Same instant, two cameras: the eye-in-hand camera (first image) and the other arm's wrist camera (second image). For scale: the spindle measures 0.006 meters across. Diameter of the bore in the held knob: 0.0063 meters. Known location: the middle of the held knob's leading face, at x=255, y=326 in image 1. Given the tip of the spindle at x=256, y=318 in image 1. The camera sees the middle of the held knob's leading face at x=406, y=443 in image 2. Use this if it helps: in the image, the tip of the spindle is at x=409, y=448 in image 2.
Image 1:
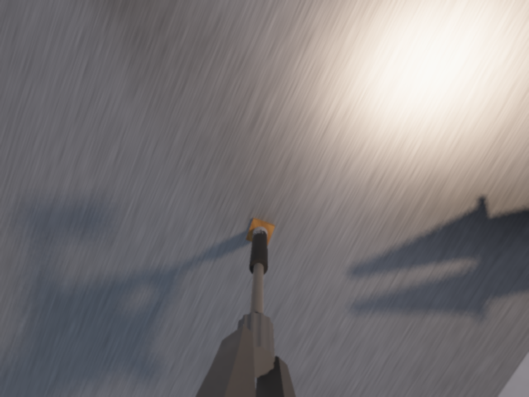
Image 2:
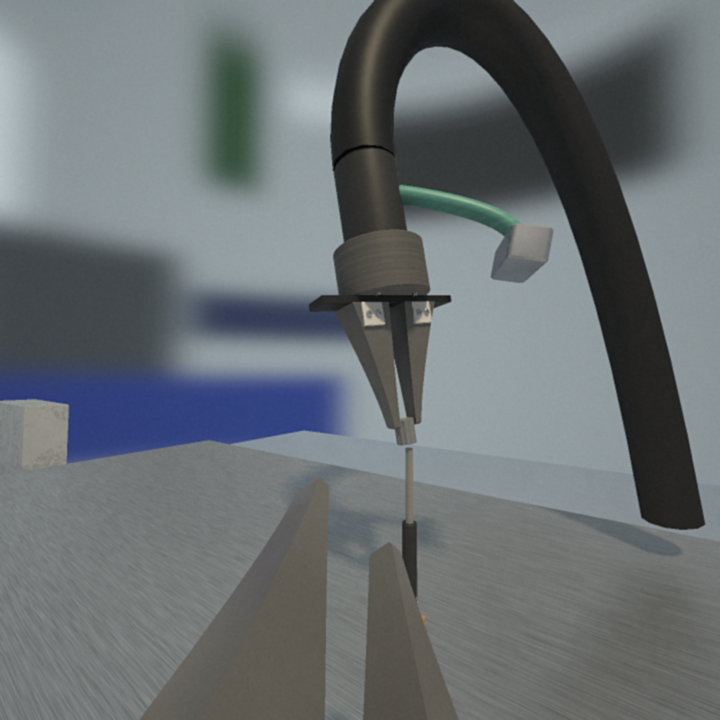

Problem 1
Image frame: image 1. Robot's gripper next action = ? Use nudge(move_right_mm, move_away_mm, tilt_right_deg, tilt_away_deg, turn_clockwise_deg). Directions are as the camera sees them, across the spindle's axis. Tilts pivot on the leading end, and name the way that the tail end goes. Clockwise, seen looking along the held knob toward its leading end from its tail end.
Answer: nudge(0.1, -1.7, -1, -9, 0)
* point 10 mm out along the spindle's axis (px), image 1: x=255, y=331
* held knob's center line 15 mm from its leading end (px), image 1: x=254, y=354
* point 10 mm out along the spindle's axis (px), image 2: x=409, y=435
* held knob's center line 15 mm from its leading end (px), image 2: x=403, y=423
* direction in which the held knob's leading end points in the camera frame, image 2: [0.15, 0.99, -0.06]
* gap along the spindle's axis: 4 mm
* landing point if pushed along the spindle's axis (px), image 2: x=407, y=448
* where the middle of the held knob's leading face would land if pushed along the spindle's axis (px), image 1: x=255, y=321
